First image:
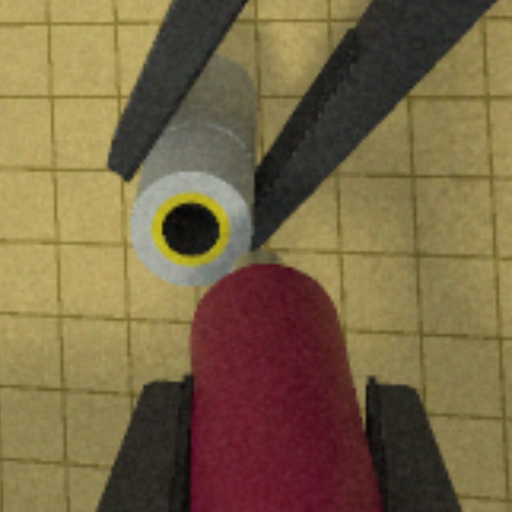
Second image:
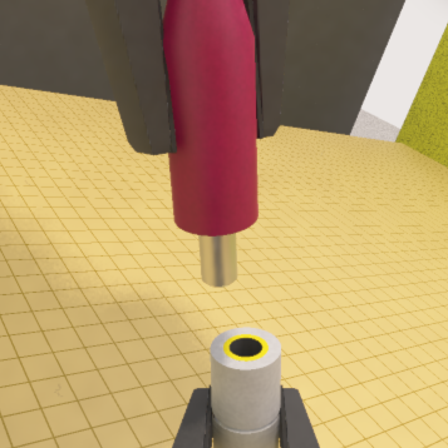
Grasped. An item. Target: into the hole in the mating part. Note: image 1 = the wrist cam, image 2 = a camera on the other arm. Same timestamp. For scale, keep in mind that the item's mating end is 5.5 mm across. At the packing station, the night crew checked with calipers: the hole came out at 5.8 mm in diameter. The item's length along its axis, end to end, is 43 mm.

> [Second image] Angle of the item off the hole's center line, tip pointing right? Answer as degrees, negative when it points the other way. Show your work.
Tip at [219, 280]
30 mm back along its center line: [209, 85]
If it were straight, that would be at [216, 82]
The difference has a component of 6.6 px left
At about 7.57 px/mm, that's 6.6 / 7.57 = 0.9 mm
Its back end leans asin(0.9 / 30) = 2° that way, so its tip points right
Final answer: 2

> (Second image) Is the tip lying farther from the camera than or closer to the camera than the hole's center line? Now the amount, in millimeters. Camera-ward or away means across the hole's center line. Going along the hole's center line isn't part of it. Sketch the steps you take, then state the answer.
The second image: tip at [219, 280], hole at [245, 347]
The first image: tip at [258, 276], hole at [190, 229]
Let g be the gap along the axis, d the offset away from the second image's camera, and s the offset to the right in the second image
s ≈ -4.1 mm
In the second image it looks 9.7 mm out along the axis: 0.82 g + 0.57 d + 0.01 s = 9.7
In the first image it looks 3.1 mm out along the axis: 0.44 g + 0.83 d - 0.35 s = 3.1
Solving: g = 16.6 mm, d = -6.8 mm
Final answer: 6.8 mm closer

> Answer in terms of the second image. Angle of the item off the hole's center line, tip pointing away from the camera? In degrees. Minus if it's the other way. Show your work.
Tip at [219, 280]
30 mm back along its center line: [209, 85]
If it were straight, that would be at [216, 82]
The difference has a component of 3.0 px closer to the camera
At about 1.24 px/mm, that's 3.0 / 1.24 = 2.4 mm
Its back end leans asin(2.4 / 30) = 5° that way, so its tip points farther from the camera
Final answer: 5

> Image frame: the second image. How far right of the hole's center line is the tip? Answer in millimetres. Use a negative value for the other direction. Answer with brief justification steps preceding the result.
Tip at [219, 280], hole at [245, 347]
Gap along the axis ≈ 16.6 mm
Pushed straight in, it lands at [221, 372]
Its miss has a component of 24.6 px left
Scale that way ≈ 6.04 px/mm
Offset = 24.6 / 6.04 = 4.1 mm
Final answer: -4.1
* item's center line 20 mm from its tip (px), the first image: [272, 393]
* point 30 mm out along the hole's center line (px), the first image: [167, 401]
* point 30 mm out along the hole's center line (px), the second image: [245, 182]
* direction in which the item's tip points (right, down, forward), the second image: [0.03, 0.92, 0.40]
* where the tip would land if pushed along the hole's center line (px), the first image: [261, 194]
